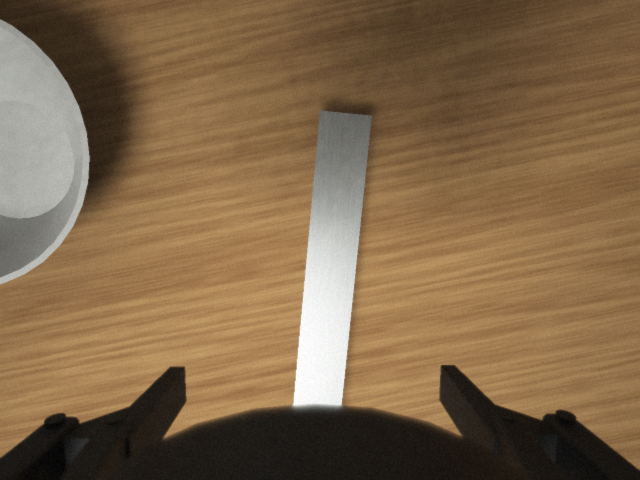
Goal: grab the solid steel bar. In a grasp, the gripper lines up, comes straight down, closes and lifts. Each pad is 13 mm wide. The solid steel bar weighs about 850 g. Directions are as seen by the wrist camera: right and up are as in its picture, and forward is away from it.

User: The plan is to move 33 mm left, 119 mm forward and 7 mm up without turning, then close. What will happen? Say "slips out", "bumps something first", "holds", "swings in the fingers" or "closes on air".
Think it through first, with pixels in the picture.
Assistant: Open fingertips: (202, 304) and (335, 304)
Their height above the table: 8 mm
Way in: a finger hits the solid steel bar at (343, 315).
Answer: bumps something first

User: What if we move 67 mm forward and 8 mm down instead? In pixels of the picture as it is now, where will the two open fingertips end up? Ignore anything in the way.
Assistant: (231, 350) and (399, 349)

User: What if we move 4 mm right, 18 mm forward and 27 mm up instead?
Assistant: (212, 300) and (435, 300)

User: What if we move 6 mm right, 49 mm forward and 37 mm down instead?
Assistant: (234, 420) and (419, 419)

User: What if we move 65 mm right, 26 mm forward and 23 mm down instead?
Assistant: (359, 413) and (569, 411)

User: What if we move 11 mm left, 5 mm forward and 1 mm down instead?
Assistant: (162, 380) and (406, 379)

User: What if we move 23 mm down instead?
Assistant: (185, 448) and (439, 446)

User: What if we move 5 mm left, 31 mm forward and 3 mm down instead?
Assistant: (201, 363) and (406, 362)
